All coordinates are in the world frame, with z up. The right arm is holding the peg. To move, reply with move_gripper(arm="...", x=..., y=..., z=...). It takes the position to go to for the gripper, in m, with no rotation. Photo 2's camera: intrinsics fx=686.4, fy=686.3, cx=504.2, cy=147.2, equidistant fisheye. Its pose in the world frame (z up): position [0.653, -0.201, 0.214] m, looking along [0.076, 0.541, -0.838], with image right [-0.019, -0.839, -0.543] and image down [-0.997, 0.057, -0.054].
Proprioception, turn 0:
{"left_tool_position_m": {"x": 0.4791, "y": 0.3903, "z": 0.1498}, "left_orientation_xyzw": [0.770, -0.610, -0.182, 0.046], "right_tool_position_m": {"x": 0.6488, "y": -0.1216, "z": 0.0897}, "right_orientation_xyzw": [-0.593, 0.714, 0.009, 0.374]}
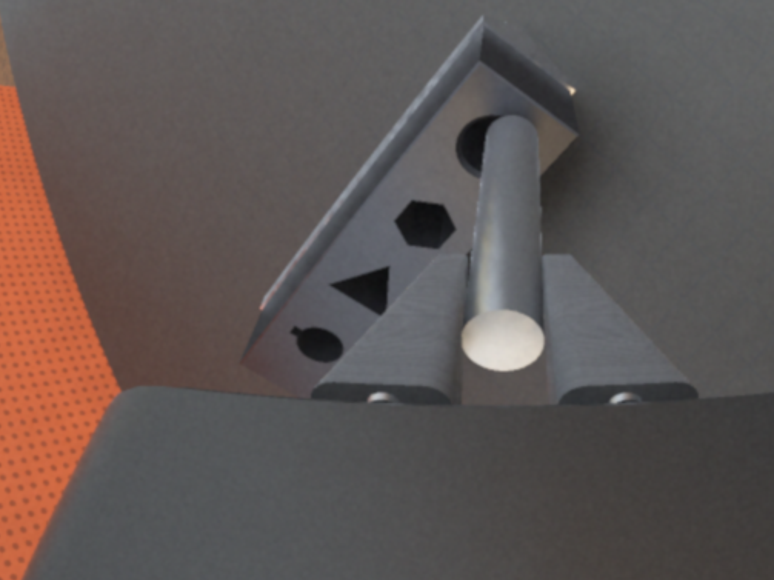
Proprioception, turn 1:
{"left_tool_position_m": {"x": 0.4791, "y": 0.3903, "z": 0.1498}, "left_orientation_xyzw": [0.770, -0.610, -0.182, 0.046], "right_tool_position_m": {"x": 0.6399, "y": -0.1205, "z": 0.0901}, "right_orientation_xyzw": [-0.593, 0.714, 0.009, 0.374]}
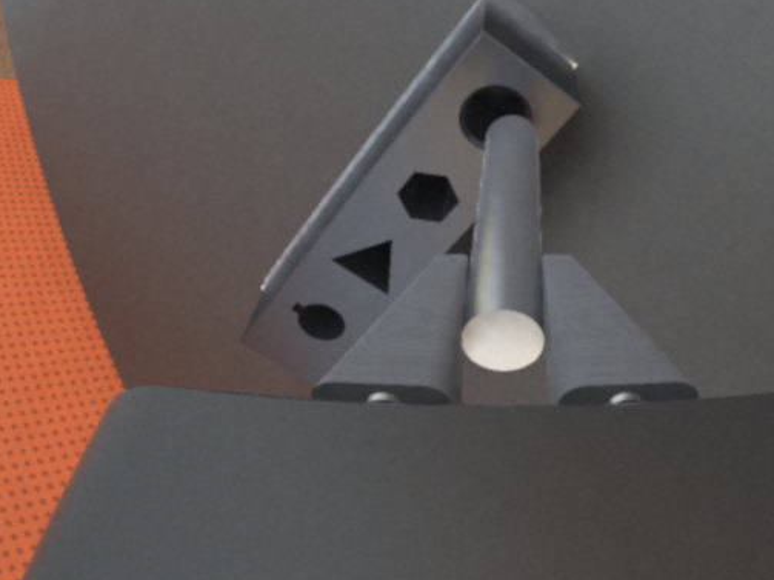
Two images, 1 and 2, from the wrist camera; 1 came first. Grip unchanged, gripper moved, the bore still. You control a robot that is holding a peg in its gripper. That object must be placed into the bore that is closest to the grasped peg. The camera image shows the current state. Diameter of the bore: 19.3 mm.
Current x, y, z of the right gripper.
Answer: {"x": 0.6399, "y": -0.1205, "z": 0.0901}
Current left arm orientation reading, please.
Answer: [0.770, -0.610, -0.182, 0.046]
